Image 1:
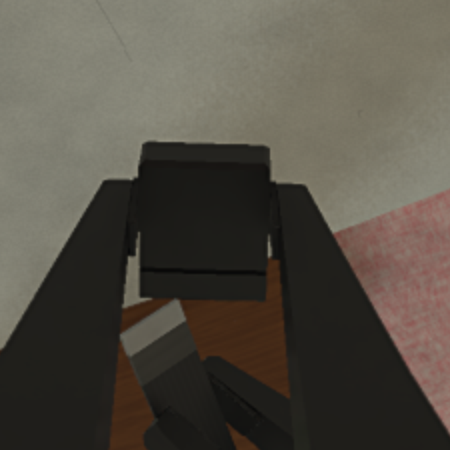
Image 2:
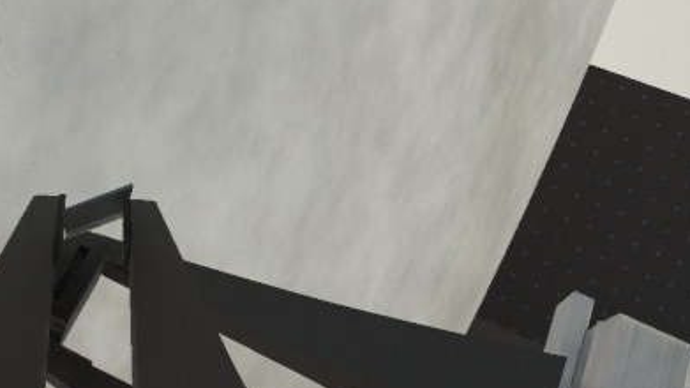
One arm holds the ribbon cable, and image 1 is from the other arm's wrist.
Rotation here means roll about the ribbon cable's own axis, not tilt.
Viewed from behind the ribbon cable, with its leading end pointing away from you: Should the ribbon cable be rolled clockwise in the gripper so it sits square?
Yes

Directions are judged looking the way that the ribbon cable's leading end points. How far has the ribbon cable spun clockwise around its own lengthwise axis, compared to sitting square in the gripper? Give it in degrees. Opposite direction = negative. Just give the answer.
-24

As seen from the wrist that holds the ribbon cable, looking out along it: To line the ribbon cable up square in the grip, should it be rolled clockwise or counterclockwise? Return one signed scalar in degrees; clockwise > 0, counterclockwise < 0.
+24

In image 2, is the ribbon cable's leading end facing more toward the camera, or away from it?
Away

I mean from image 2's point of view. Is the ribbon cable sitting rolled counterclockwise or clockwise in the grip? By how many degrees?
Counterclockwise, 24°
